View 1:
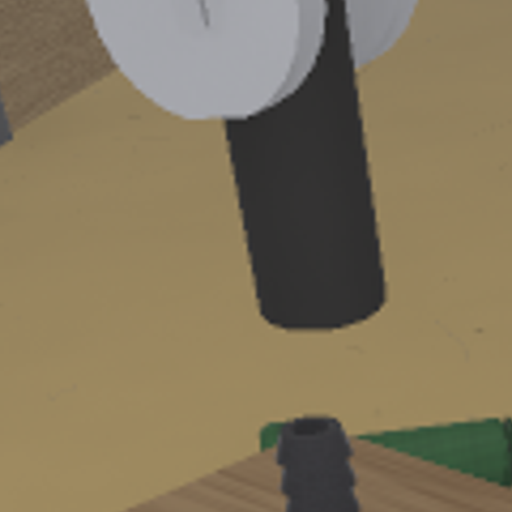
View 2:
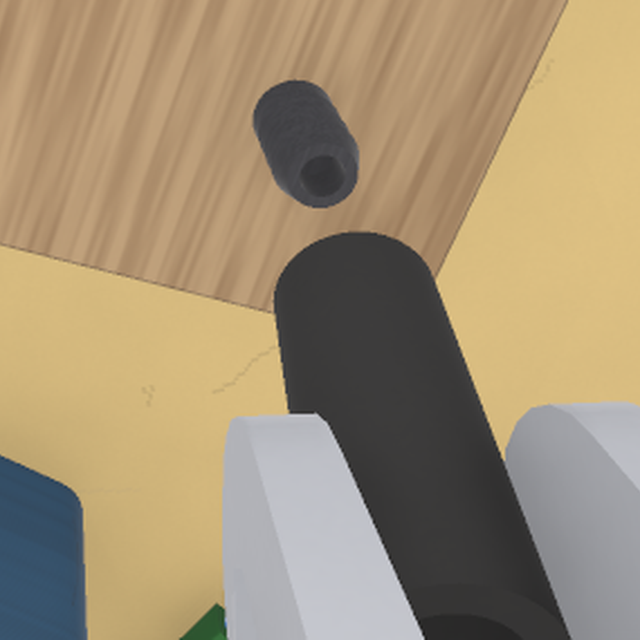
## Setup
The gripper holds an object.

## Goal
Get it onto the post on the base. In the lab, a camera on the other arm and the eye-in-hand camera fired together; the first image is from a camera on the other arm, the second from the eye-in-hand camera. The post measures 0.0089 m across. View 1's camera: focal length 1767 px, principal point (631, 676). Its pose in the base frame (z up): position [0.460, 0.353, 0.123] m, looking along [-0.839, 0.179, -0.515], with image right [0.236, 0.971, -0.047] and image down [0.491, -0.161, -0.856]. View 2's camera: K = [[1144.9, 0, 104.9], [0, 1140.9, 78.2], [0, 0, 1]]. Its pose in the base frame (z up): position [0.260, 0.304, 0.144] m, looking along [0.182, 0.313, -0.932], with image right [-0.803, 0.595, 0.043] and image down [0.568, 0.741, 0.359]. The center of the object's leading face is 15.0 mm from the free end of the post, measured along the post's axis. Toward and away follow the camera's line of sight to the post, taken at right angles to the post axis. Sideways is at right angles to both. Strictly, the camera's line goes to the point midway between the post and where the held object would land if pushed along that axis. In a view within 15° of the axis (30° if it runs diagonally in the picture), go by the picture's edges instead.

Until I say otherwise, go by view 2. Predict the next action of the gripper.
Swing the object's back end 6 deg right, pivoting on its leading end. Move the object 2.2 mm right and 3.8 mm to the near side. Then guide it straight on.
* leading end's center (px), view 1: (323, 304)
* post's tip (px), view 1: (310, 427)
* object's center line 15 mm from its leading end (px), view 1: (301, 170)
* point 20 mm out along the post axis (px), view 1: (284, 255)
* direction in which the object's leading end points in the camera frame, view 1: [0.05, 0.80, 0.60]
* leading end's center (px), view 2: (353, 298)
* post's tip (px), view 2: (322, 176)
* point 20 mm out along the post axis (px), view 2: (377, 285)
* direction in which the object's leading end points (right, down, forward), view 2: [0.05, -0.39, 0.92]
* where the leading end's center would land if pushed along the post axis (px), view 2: (316, 216)
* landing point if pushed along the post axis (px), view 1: (341, 433)
